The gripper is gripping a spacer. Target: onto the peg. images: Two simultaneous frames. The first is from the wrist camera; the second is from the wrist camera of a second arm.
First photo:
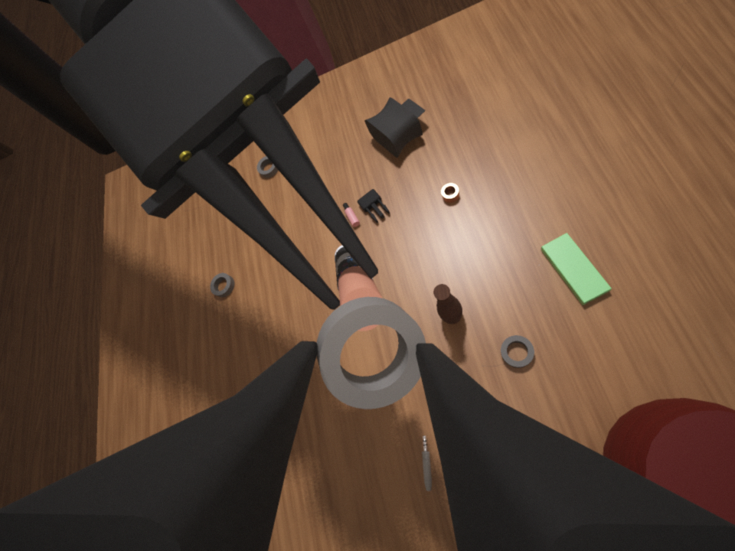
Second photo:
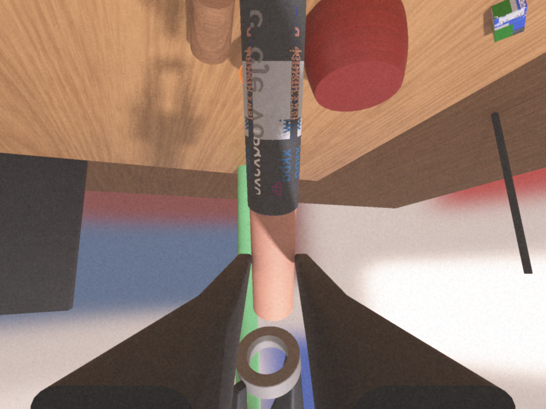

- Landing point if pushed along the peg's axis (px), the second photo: (266, 303)
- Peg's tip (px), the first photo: (363, 309)
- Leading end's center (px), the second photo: (267, 353)
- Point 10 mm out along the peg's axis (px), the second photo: (273, 323)
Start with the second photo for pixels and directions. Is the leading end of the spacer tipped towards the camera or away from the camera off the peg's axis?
Towards
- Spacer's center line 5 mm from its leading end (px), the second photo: (268, 360)
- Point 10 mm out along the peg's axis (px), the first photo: (365, 317)
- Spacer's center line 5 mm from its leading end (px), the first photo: (371, 352)
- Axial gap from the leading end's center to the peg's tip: 30 mm
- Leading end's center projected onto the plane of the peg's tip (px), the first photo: (359, 316)
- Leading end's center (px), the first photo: (367, 346)
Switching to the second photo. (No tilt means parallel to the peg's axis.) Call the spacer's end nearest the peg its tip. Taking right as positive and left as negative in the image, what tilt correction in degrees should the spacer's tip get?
6°
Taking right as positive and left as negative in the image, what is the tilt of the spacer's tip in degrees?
-6°
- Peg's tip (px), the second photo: (273, 305)
